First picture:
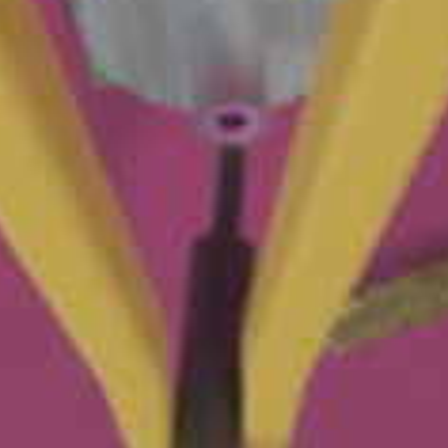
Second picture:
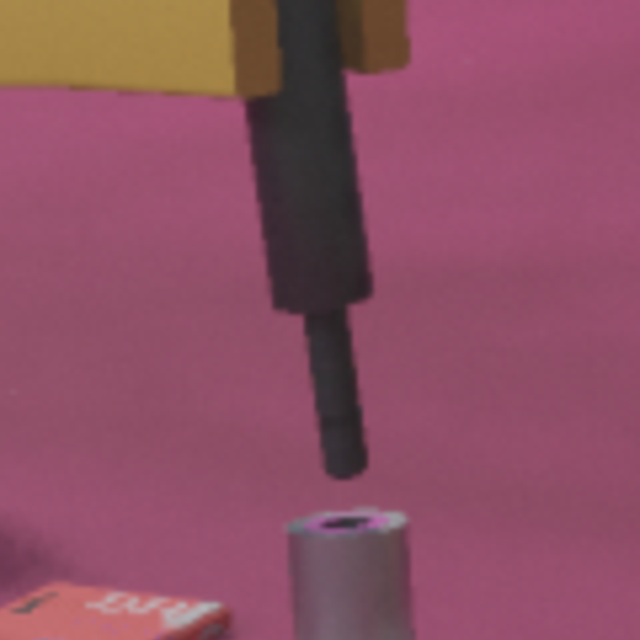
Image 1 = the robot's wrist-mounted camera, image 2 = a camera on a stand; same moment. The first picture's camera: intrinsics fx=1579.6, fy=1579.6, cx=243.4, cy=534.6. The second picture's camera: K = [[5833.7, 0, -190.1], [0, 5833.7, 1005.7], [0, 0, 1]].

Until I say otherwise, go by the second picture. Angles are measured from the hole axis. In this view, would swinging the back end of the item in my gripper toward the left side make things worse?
Yes

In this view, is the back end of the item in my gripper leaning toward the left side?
Yes

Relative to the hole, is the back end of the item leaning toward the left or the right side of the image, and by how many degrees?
Toward the left side, 3.9 degrees

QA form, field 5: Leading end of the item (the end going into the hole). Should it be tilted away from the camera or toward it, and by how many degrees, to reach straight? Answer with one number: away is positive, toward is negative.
-3.9°

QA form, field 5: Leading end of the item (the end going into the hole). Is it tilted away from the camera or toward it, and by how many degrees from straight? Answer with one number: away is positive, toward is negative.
3.9°
